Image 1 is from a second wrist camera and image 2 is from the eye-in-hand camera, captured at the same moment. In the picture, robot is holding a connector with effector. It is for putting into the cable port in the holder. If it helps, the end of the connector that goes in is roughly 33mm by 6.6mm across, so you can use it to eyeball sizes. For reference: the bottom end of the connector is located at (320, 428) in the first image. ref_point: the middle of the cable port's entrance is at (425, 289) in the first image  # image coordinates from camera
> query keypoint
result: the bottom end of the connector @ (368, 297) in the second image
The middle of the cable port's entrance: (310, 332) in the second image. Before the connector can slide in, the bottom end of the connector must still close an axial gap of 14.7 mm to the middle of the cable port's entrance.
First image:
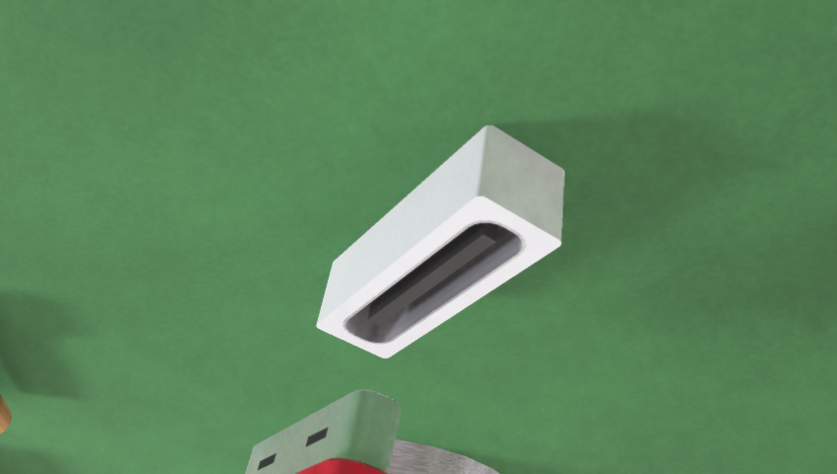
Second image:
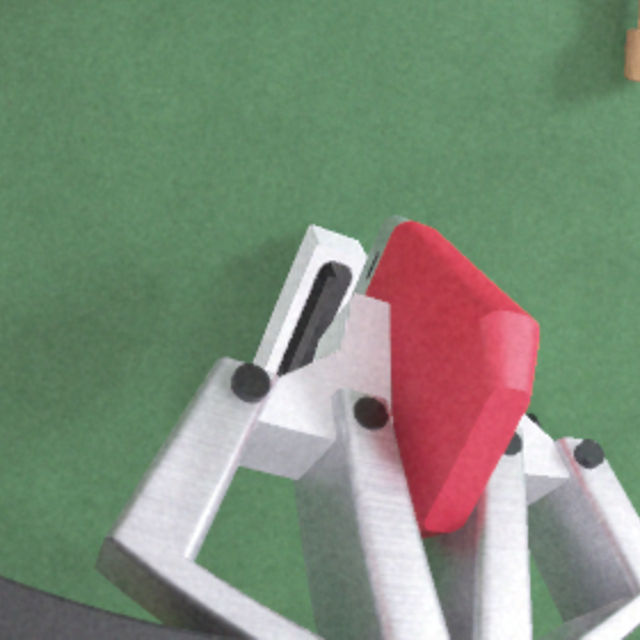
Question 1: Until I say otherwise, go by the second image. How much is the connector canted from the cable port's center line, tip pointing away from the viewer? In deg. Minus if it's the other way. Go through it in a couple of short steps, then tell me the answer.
If it were straight, the connector would be seen about 30° from end-on
It's seen about 28° from end-on
Its tail end leans 30 - 28 = 2° toward the viewer, so its tip points away from the viewer
Answer: +2
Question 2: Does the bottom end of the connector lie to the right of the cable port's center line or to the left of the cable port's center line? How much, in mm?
right, 13.0 mm
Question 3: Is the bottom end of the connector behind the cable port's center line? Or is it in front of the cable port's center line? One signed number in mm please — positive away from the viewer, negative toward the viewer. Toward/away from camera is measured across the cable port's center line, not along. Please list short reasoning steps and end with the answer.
The second image: tip at (368, 297), cable port at (310, 332)
The first image: tip at (320, 428), cable port at (425, 289)
Let g be the gap along the axis, d the offset away from the second image's camera, and s the offset to the right in the second image
s ≈ 13.0 mm
In the second image it looks -3.4 mm out along the axis: 0.52 g + 0.85 d - 0.08 s = -3.4
In the first image it looks 20.2 mm out along the axis: 0.83 g - 0.55 d + 0.11 s = 20.2
Solving: g = 14.8 mm, d = -11.8 mm
Answer: -11.8
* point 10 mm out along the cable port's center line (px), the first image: (413, 357)
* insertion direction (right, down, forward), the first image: [0.15, -0.78, 0.61]
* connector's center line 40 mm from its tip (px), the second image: (445, 420)
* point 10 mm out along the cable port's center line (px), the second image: (318, 357)
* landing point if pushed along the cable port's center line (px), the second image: (351, 264)
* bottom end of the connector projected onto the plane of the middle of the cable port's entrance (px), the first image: (343, 332)
